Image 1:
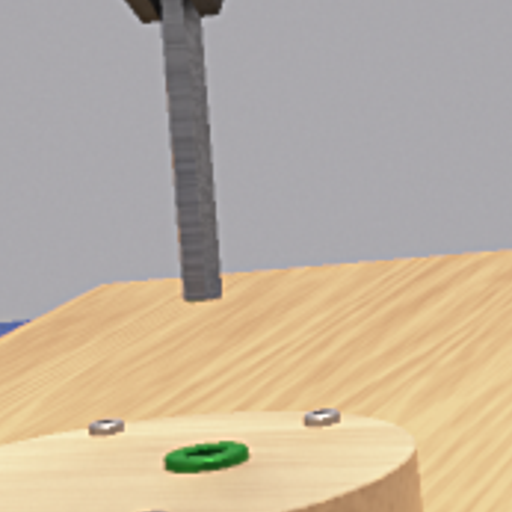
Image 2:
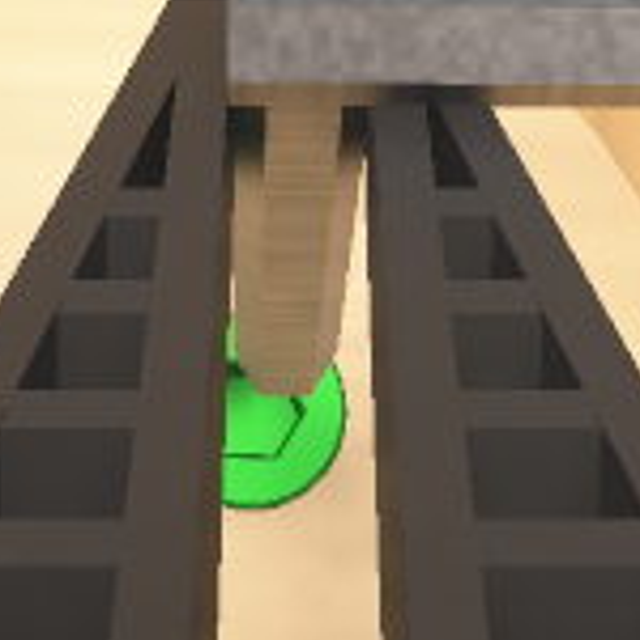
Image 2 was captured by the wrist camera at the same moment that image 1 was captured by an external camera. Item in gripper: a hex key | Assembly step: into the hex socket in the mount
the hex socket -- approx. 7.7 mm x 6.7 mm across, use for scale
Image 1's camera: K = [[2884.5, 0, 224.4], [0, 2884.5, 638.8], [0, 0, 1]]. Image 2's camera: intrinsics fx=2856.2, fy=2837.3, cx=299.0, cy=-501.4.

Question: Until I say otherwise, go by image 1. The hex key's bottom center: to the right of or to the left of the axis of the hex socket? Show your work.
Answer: Bottom at (202, 301), hex socket at (205, 451)
Gap along the axis ≈ 25.7 mm
Pushed straight in, it lands at (222, 448)
Its miss has a component of 17.2 px to the right
Scale that way ≈ 5.82 px/mm
Offset = 17.2 / 5.82 = 3.0 mm
=> right

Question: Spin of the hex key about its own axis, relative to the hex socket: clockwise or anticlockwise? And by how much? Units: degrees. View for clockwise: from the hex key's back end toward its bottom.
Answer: anticlockwise, 2°

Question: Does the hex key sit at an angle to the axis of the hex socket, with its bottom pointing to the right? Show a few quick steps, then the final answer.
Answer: Bottom at (202, 301)
30 mm back along its center line: (188, 121)
If it were straight, that would be at (179, 123)
The difference has a component of 10.0 px to the right
At about 5.99 px/mm, that's 10.0 / 5.99 = 1.7 mm
Its back end leans asin(1.7 / 30) = 3° that way, so its bottom points to the left
=> no
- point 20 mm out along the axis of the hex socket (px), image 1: (190, 336)
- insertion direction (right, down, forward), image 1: [0.13, 0.96, 0.26]
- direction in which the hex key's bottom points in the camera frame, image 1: [0.08, 0.98, 0.18]
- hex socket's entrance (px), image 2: (251, 408)
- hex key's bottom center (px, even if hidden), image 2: (285, 351)
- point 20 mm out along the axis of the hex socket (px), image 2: (247, 377)
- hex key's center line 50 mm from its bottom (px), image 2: (298, 142)
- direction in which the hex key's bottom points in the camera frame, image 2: [-0.02, 0.49, 0.87]
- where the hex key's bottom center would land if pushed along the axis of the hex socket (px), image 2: (286, 393)

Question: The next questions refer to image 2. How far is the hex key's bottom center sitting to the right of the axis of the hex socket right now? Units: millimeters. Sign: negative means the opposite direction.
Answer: +2.7

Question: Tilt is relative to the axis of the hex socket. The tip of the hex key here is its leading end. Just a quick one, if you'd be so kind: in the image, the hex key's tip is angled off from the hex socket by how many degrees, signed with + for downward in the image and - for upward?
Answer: +6°

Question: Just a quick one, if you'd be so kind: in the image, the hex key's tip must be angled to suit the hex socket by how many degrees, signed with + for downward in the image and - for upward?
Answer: -6°
